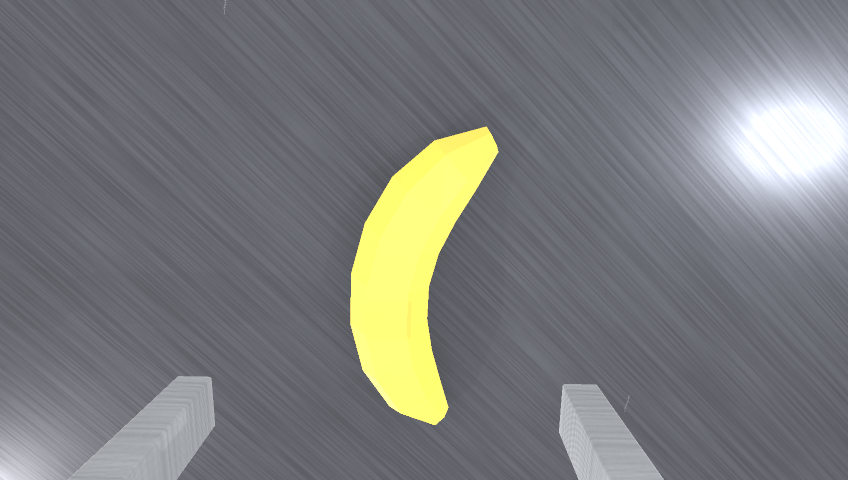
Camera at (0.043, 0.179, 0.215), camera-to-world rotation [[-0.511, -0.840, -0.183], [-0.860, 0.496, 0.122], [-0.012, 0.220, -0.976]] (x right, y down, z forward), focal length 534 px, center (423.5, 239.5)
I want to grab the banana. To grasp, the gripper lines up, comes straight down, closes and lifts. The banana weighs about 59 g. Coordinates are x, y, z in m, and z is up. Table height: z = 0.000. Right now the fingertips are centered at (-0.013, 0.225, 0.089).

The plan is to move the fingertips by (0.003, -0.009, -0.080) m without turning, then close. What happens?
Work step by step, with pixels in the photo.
Open fingertips: (306, 284) and (529, 288)
Their height above the table: 0.009 m
Way in: clear.
The fingers overlap it by 0.018 m from their tips.
Width at the pads: 0.032 m
Once gripped, the pads press on it about 5° from head-on.
Weight: about 59 g
Center of mass: (407, 281), 0.007 m horizontally from the middle of where it's gripped
The pads can hold that.
Answer: It's held firmly, and lifts cleanly.
